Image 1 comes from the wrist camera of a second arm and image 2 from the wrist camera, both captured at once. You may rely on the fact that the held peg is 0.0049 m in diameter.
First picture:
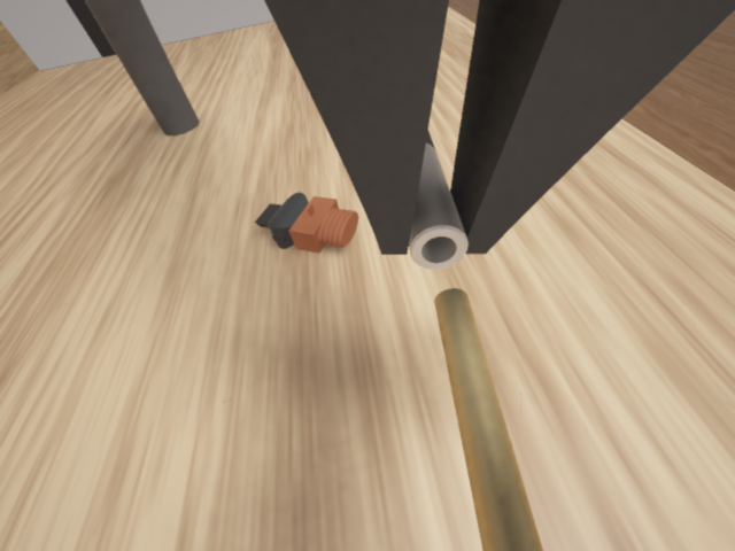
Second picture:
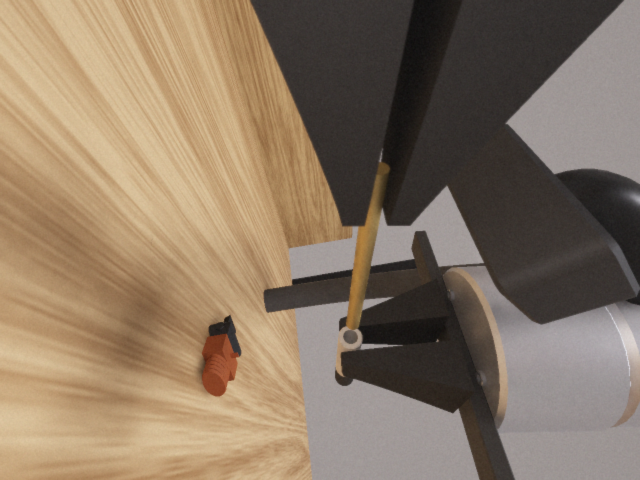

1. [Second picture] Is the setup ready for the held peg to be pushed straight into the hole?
Yes. It's lined up and straight, so guide it straight in.
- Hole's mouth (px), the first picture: (439, 250)
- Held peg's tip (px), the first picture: (451, 299)
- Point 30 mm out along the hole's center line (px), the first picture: (483, 433)
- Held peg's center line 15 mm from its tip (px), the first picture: (475, 398)
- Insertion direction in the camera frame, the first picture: [0.01, -0.69, 0.72]
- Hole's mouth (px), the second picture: (350, 336)
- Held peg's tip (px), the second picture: (352, 323)
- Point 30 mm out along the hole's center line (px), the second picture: (356, 297)
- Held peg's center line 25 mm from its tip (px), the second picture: (358, 286)
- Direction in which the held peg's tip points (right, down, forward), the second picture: [0.02, 0.68, 0.73]
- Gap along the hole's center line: 11.2 mm
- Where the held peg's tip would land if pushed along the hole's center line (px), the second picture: (350, 336)
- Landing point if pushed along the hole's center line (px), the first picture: (439, 250)
